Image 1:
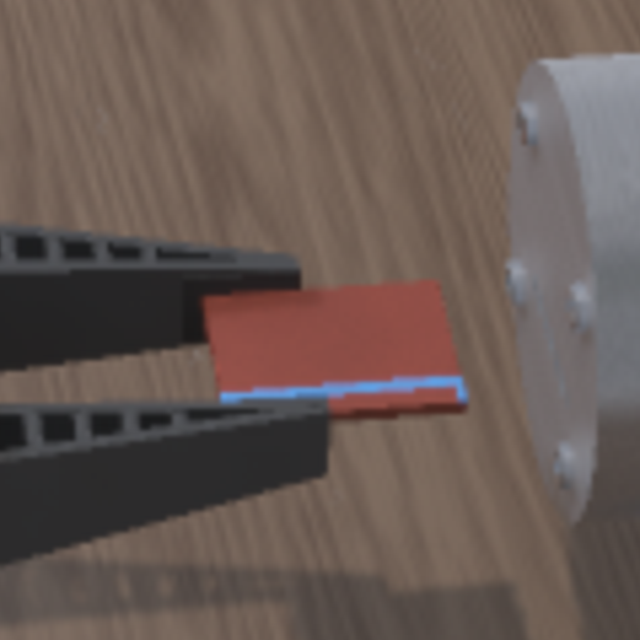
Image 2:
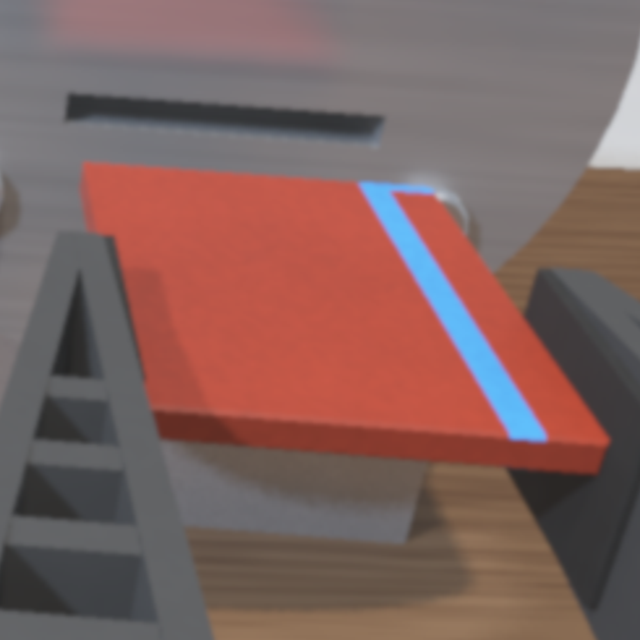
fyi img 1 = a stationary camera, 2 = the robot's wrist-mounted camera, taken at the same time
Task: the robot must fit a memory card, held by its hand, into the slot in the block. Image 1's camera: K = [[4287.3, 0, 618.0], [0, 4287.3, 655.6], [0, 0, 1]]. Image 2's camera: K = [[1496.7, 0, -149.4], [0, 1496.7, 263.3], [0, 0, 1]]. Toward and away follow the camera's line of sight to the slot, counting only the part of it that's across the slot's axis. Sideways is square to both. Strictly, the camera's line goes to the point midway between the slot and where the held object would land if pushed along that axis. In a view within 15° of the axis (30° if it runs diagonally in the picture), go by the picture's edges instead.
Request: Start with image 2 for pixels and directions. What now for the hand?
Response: It's lined up and straight, so guide it straight in.
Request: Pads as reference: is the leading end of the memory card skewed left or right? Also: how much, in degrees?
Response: 0°
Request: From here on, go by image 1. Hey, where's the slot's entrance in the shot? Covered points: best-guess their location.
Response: [549, 338]
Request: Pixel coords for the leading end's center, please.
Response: [452, 345]
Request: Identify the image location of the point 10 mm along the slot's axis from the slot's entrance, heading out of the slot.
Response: [476, 344]
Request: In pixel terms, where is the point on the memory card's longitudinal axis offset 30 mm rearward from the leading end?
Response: [228, 362]
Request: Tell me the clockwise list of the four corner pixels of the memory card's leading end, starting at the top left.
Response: [438, 279], [468, 401], [467, 412], [437, 290]
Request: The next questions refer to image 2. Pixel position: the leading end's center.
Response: [253, 187]
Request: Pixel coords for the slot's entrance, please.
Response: [223, 120]
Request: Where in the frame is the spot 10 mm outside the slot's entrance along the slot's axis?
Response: [245, 170]
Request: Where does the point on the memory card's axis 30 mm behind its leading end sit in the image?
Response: [356, 419]
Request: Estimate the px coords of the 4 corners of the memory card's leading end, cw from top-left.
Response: [82, 160], [430, 186], [423, 214], [79, 188]
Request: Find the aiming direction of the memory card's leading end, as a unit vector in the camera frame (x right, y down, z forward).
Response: [0.06, -0.45, 0.89]
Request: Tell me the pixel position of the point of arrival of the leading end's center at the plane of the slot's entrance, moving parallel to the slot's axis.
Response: [223, 118]
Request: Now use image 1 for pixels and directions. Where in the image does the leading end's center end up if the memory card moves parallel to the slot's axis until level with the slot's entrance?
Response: [549, 337]
